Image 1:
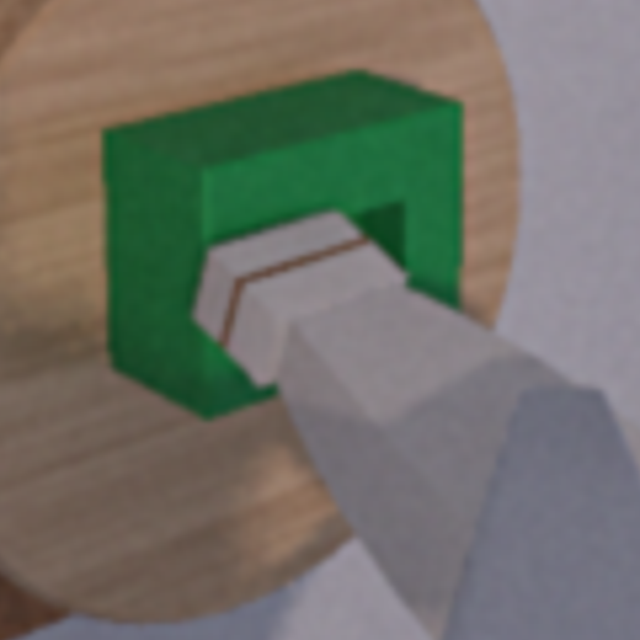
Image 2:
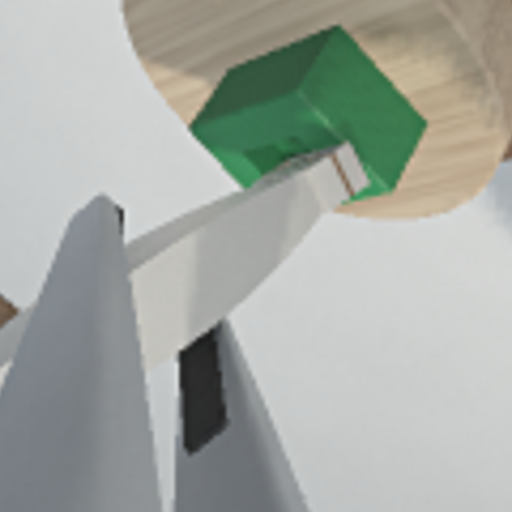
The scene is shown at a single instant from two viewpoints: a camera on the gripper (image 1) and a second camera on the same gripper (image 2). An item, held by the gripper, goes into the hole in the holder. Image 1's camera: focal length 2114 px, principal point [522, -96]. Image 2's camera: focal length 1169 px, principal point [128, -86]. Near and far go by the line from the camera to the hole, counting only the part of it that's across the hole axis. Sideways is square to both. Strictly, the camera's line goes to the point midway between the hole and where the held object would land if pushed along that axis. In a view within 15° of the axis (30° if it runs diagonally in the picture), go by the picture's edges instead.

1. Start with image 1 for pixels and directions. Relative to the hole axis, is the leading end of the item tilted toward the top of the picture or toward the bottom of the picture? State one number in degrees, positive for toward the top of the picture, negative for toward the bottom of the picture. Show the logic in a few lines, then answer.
Leading end at [264, 260]
20 mm back along its center line: [442, 435]
If it were straight, that would be at [450, 342]
The difference has a component of 90.0 px toward the bottom of the picture
At about 15.59 px/mm, that's 90.0 / 15.59 = 5.8 mm
Its rear end leans asin(5.8 / 20) = 17° that way, so its leading end points toward the top of the picture
Answer: 17
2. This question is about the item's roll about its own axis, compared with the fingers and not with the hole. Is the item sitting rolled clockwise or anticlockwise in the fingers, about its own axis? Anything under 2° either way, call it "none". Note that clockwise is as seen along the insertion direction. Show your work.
Across its leading end, its midline runs from [202, 280] to [323, 241]
Square in the fingers, that would run from [202, 280] to [322, 241]
So it's rolled about 0°
Answer: none
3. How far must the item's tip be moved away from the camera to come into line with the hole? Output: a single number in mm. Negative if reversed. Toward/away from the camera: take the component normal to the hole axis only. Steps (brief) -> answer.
Image 1: leading end at [264, 260], hole at [344, 256]
Image 2: leading end at [331, 168], hole at [283, 160]
Let g be the gap along the axis, d the offset away from image 1's camera, and s the offset downward in image 1
s ≈ 2.5 mm
In image 1 it looks -5.2 mm out along the axis: 0.69 g + 0.73 d - 0.01 s = -5.2
In image 2 it looks 5.8 mm across the axis (right is positive): -0.84 d - 0.54 s = 5.8
Solving: g = 1.5 mm, d = -8.5 mm
Answer: 8.5
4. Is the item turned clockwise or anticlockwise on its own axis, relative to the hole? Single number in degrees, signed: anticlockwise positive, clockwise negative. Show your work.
Across its leading end, its midline runs from [202, 280] to [323, 241]
Matched to the hole, that would run from [202, 280] to [323, 241]
So it's rolled about 0°
Answer: 0
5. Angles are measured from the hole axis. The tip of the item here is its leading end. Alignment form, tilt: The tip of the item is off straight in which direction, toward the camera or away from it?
The tip is off straight by 12° toward the camera.
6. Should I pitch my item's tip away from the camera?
Yes.
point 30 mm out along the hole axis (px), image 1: [635, 379]
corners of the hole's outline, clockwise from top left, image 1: [279, 235], [404, 198], [405, 276], [280, 317]
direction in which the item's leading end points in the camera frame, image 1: [-0.66, -0.48, 0.57]
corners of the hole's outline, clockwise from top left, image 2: [241, 153], [297, 135], [327, 169], [271, 184]
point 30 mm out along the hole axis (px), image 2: [175, 338]
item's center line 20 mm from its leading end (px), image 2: [227, 240]
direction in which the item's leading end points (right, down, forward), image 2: [0.73, -0.30, 0.61]
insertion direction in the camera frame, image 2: [0.52, -0.59, 0.62]
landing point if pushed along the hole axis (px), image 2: [335, 161]
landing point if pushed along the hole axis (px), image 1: [252, 255]
